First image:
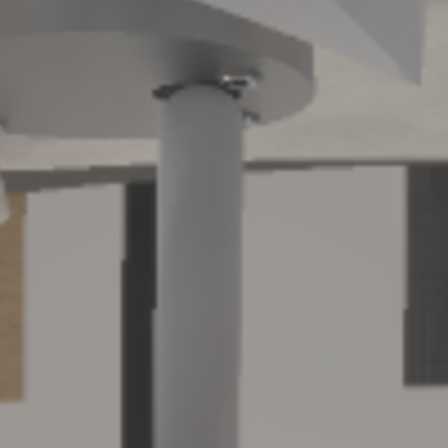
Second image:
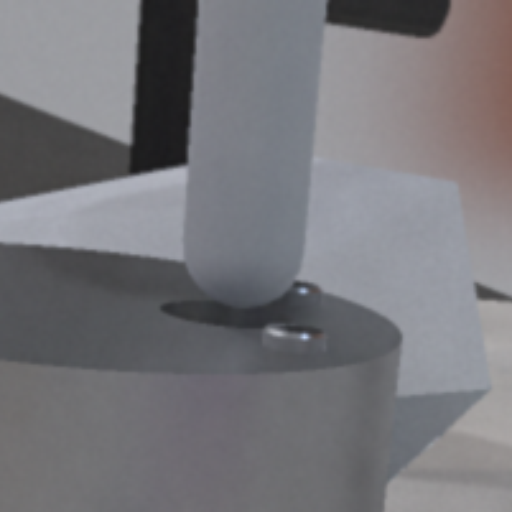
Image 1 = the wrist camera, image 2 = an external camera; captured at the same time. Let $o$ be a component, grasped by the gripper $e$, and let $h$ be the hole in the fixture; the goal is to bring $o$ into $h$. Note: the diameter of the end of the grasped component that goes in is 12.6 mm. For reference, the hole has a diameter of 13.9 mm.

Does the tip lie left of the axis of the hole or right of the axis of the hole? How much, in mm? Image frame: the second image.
1 mm right
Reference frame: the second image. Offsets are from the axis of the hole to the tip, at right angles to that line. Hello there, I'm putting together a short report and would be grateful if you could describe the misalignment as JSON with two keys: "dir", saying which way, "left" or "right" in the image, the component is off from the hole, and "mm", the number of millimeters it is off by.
{"dir": "right", "mm": 1}
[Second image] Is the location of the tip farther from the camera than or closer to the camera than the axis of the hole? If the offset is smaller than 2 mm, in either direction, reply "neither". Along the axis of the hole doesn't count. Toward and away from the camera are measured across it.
farther
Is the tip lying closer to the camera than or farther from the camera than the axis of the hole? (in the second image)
farther
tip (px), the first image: (201, 86)
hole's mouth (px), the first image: (196, 93)
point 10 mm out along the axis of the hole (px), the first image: (196, 156)
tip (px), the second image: (239, 305)
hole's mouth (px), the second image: (227, 314)
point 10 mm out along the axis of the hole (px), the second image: (235, 217)
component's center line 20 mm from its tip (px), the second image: (254, 113)
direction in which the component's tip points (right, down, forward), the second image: [-0.14, 0.94, 0.30]
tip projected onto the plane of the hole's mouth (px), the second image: (238, 306)
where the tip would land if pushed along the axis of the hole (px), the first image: (201, 85)
